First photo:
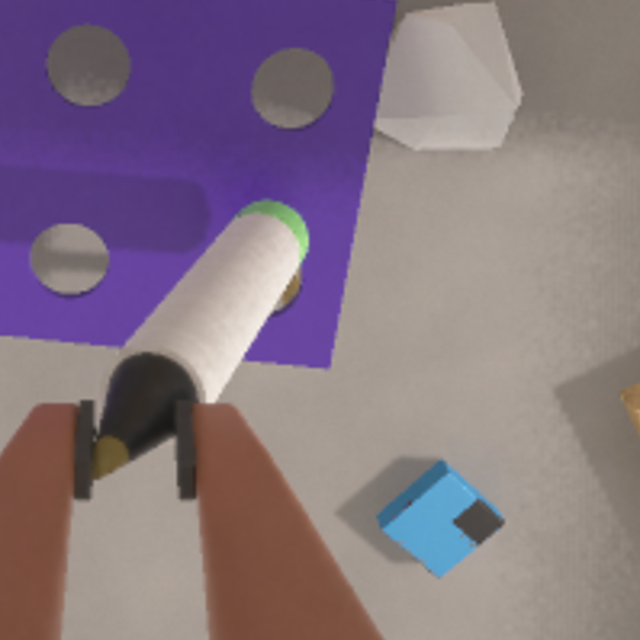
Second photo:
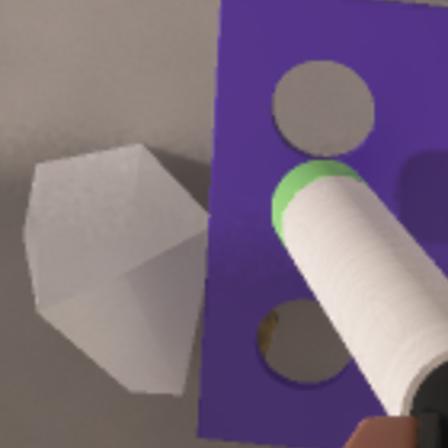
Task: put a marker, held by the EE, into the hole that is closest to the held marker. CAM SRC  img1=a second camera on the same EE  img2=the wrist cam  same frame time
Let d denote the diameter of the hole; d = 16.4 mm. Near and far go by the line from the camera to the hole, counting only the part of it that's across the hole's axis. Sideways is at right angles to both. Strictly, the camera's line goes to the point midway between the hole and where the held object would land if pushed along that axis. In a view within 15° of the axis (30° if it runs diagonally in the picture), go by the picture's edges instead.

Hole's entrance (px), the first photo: (263, 282)
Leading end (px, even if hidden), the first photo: (270, 237)
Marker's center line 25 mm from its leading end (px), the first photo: (240, 278)
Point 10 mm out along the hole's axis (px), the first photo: (268, 299)
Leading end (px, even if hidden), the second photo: (319, 206)
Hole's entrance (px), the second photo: (322, 111)
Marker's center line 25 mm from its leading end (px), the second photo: (357, 258)
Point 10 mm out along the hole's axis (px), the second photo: (316, 128)
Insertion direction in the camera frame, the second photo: [0.00, -0.35, 0.94]
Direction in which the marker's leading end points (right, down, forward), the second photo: [-0.31, -0.33, 0.89]
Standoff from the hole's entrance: 9 mm
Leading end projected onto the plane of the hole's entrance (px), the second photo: (325, 188)
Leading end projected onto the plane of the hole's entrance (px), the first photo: (265, 223)

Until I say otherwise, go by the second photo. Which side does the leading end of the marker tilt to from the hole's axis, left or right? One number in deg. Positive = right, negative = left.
-17

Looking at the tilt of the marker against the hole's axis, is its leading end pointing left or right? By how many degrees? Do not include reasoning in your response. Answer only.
17 degrees left

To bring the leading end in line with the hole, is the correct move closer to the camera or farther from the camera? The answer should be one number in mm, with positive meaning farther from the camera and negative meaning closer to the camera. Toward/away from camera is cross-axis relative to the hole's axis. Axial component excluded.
-12

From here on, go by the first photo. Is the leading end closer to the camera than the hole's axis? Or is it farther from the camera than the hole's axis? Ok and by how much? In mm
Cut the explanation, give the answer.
12 mm closer

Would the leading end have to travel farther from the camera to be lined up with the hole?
Yes
